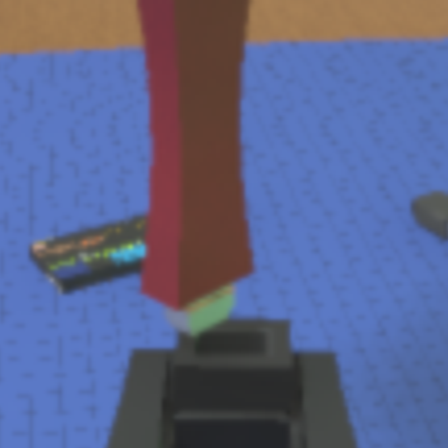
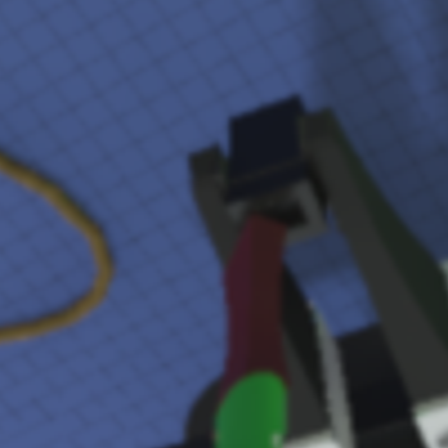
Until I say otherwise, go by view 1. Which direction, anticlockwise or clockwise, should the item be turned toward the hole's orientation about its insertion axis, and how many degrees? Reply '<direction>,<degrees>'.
clockwise,47
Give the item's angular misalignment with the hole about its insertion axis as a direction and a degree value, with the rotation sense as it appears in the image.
anticlockwise 47 deg
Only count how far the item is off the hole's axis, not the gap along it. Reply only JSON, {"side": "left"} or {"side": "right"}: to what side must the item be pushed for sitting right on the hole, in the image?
{"side": "right"}
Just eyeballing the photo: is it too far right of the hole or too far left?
It's too far left.
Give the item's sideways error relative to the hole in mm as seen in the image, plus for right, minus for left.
-4.1 mm
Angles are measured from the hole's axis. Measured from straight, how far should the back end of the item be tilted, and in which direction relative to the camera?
2°, toward the camera
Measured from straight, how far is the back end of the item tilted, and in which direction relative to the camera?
2°, away from the camera
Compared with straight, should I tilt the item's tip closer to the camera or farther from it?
Farther from the camera.
